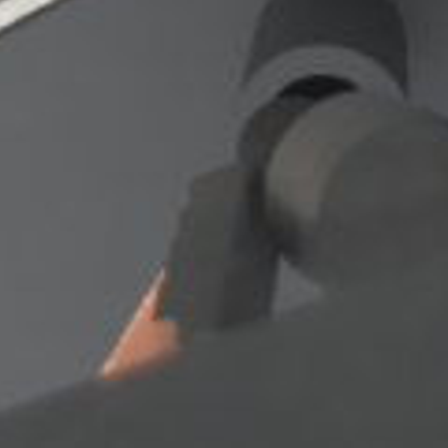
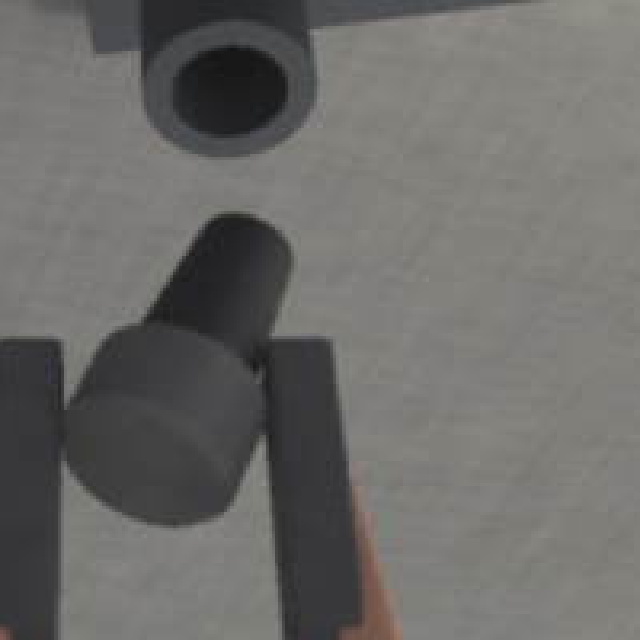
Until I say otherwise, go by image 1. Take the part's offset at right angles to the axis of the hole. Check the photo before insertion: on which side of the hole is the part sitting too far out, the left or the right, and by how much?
The left, 2.9 mm

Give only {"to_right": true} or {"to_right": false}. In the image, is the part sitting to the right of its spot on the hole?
{"to_right": false}

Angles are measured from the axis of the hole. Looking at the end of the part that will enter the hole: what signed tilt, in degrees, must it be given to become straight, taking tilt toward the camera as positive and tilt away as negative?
10°

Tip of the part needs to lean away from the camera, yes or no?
No

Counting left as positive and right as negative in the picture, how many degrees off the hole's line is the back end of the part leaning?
-20°

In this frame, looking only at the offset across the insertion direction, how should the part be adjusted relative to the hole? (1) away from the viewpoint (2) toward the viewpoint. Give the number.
1

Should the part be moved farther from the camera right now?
Yes

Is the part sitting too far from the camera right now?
No
